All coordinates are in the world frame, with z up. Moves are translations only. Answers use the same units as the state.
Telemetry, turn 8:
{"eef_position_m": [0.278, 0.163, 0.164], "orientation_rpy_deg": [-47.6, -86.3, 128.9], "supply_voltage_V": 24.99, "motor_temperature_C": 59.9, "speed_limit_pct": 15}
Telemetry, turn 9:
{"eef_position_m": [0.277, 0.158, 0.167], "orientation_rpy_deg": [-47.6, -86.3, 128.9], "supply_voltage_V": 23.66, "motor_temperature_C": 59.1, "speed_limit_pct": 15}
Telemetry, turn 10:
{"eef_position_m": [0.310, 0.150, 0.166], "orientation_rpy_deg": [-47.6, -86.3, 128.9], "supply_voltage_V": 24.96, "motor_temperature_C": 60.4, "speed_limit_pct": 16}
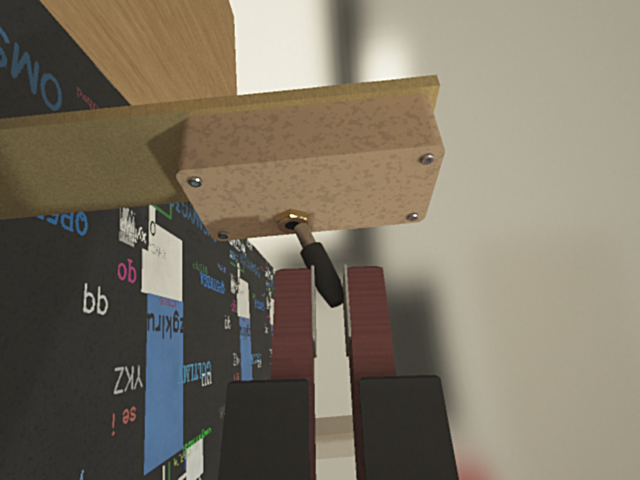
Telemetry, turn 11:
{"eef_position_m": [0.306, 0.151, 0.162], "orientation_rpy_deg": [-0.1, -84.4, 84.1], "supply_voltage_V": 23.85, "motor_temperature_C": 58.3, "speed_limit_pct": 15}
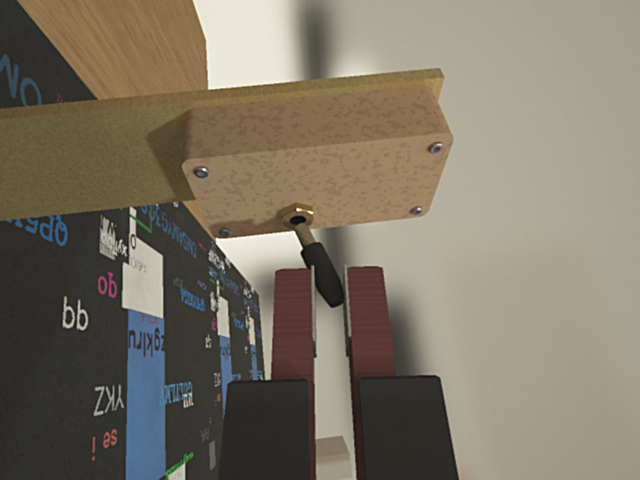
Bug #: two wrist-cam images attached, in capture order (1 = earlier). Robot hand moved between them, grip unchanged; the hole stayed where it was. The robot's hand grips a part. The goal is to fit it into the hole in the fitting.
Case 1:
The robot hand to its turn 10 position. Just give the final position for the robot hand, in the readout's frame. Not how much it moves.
[0.310, 0.150, 0.166]

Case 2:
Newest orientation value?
[-0.1, -84.4, 84.1]
